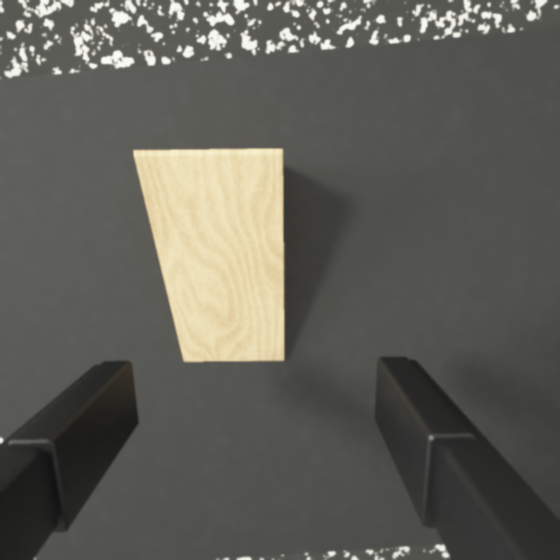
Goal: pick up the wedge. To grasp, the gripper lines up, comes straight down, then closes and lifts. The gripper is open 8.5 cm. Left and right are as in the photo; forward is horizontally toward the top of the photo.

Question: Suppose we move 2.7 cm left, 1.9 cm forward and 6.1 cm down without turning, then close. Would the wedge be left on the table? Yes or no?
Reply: No
